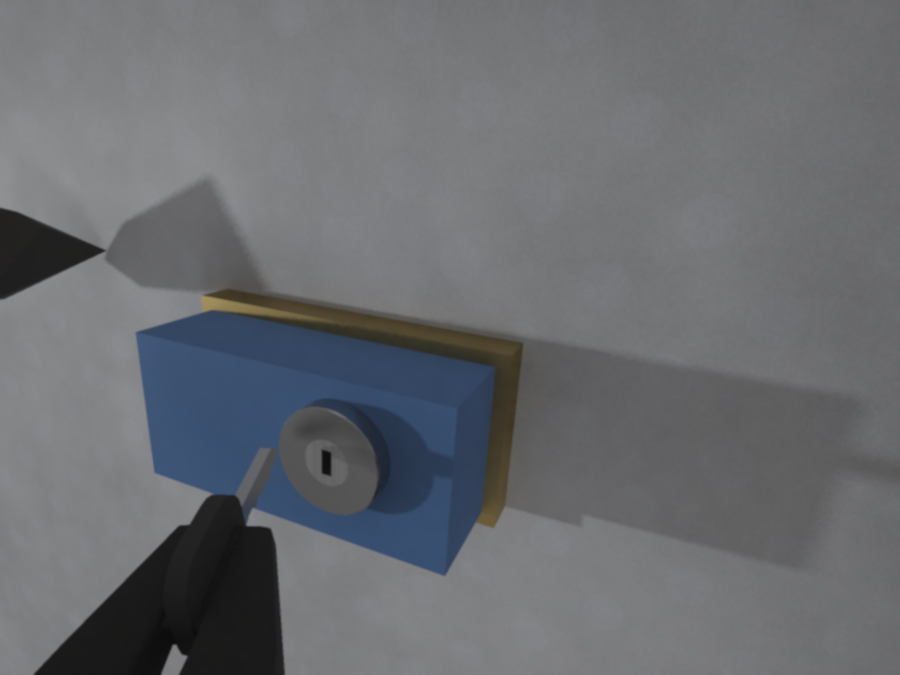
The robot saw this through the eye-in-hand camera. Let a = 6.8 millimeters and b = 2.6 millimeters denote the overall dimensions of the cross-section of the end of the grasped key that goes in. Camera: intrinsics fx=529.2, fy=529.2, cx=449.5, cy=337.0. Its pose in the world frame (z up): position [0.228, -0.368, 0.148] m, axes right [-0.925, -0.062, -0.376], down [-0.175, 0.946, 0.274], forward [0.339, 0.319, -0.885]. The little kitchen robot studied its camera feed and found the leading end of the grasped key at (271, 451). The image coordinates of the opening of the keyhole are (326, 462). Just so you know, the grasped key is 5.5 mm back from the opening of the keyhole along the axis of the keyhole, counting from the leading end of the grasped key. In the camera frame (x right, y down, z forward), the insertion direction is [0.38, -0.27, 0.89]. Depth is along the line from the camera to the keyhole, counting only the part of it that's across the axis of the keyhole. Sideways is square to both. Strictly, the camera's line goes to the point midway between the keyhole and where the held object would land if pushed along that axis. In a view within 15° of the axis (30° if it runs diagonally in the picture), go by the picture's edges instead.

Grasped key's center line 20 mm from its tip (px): (241, 512)
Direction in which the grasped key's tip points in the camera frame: [0.02, -0.46, 0.89]
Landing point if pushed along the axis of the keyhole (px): (286, 441)
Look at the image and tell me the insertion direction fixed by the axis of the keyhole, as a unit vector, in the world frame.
[0.00, 0.00, -1.00]
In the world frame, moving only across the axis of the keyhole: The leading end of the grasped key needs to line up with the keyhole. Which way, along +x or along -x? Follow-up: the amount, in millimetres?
12.1 mm -x
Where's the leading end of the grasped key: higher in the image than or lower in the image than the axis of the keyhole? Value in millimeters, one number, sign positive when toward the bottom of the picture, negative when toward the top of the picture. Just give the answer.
-10.5
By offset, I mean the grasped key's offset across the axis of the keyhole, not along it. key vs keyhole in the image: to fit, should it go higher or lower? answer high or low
low
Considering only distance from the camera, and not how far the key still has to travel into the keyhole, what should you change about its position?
Move it closer to the camera
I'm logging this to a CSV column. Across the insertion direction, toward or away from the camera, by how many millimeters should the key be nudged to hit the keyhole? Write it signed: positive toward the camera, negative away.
6.7
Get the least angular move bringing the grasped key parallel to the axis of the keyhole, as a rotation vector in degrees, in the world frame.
[9, 21, 0]
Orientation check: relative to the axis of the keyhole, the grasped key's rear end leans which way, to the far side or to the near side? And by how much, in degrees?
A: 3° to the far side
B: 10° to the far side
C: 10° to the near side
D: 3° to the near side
C
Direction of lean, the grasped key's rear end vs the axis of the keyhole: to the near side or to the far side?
Near side
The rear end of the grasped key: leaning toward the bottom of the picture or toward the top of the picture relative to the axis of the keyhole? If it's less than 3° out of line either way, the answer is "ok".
Down
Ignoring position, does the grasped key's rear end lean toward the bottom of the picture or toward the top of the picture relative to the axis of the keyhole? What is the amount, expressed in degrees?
21° down
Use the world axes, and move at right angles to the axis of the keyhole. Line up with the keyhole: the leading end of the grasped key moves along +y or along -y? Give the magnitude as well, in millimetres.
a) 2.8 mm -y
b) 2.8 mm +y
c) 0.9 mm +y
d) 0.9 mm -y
b
